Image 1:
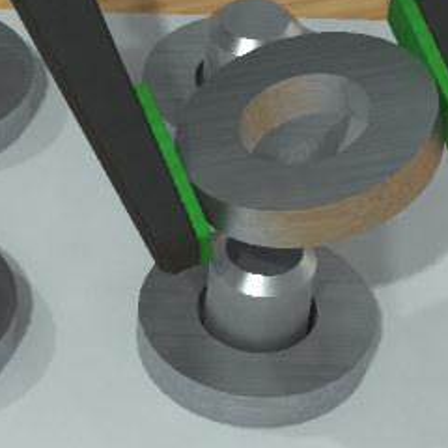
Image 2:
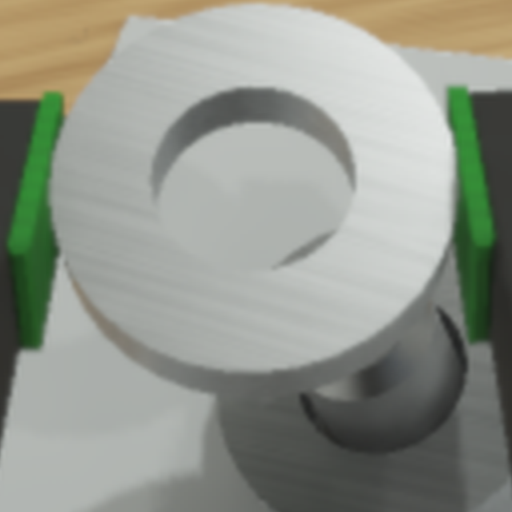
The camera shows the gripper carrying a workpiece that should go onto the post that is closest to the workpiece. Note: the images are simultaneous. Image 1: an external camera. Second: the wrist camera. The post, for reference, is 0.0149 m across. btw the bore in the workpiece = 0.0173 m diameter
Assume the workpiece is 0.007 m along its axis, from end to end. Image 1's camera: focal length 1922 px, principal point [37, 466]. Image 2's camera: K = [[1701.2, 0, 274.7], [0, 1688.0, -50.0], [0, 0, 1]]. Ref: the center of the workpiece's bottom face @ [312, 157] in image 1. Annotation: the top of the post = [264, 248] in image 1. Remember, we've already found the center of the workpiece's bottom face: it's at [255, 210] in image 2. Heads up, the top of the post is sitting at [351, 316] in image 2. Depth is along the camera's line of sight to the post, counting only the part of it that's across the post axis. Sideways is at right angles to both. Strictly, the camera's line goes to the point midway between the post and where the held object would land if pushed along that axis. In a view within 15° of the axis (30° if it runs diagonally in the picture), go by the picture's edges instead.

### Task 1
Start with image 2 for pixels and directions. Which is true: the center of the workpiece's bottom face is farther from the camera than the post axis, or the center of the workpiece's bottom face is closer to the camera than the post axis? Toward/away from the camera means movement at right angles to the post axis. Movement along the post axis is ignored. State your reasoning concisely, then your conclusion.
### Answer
Image 2: lower end at [255, 210], post at [351, 316]
Image 1: lower end at [312, 157], post at [264, 248]
Let g be the gap along the axis, d the offset away from image 2's camera, and s the offset to the right in image 2
s ≈ -2.7 mm
In image 2 it looks 12.0 mm out along the axis: 0.49 g + 0.87 d + 0.01 s = 12.0
In image 1 it looks 12.6 mm out along the axis: 0.73 g - 0.43 d - 0.53 s = 12.6
Solving: g = 17.6 mm, d = 3.9 mm
Answer: Farther
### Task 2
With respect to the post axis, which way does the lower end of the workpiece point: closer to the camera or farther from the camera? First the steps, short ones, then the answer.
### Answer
Lower end at [255, 210]
10 mm back along its center line: [252, 158]
If it were straight, that would be at [221, 151]
The difference has a component of 18.2 px closer to the camera
At about 9.81 px/mm, that's 18.2 / 9.81 = 1.9 mm
Its rear end leans asin(1.9 / 10) = 11° that way, so its lower end points farther from the camera
Answer: Farther
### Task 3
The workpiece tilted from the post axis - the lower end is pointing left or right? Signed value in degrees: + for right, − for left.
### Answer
-11
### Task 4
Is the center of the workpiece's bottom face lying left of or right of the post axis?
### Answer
Left
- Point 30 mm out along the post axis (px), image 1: [286, 77]
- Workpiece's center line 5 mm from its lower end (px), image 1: [306, 128]
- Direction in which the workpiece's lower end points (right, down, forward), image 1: [0.27, 0.62, 0.73]
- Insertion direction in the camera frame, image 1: [0.00, 0.64, 0.77]
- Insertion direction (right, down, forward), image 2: [0.28, 0.60, 0.75]
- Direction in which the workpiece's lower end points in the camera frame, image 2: [0.02, 0.56, 0.83]
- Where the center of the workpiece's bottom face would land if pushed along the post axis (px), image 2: [308, 299]
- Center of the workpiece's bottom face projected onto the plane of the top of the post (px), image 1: [298, 254]
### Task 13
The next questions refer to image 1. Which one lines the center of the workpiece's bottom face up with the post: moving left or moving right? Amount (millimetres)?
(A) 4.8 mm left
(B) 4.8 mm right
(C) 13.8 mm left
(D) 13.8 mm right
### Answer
A
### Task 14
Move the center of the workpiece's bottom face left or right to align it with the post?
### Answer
Left
